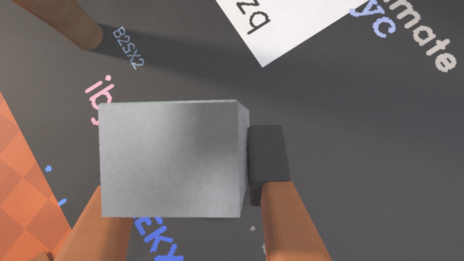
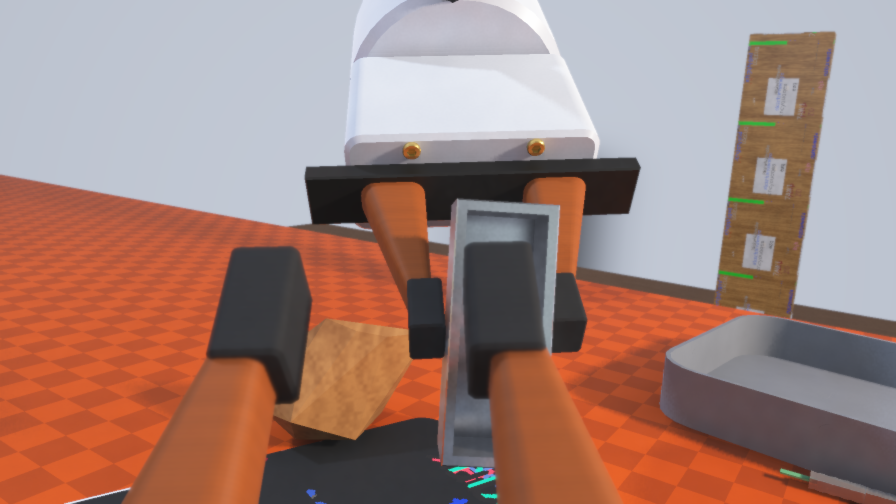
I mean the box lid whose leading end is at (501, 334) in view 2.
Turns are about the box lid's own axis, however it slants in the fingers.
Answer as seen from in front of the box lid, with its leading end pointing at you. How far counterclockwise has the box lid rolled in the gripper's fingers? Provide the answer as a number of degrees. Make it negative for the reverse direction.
-6
